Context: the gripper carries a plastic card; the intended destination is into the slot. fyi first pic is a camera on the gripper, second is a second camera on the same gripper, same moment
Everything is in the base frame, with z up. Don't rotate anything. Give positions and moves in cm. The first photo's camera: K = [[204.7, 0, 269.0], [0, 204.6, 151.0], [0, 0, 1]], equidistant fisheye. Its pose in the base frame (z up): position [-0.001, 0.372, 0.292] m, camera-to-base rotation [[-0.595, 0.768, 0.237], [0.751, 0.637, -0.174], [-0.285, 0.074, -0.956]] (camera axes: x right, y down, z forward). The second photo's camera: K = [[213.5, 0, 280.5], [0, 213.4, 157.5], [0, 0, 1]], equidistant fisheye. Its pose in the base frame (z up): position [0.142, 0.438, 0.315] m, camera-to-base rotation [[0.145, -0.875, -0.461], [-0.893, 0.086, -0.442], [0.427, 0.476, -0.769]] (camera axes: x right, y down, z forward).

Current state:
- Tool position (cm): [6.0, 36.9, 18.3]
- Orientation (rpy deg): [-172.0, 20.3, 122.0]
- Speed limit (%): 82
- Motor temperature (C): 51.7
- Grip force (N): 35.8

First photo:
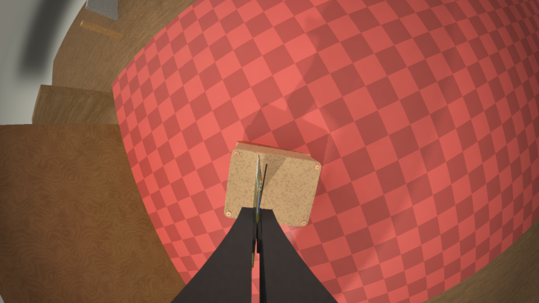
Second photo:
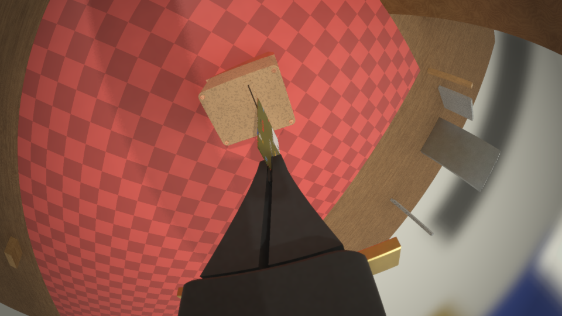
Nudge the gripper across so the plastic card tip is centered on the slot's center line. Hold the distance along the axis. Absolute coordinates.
[6.6, 38.1, 18.0]

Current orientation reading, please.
[-172.0, 20.3, 122.0]

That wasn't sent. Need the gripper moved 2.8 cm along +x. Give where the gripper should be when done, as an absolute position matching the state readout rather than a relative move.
[8.8, 36.9, 18.3]
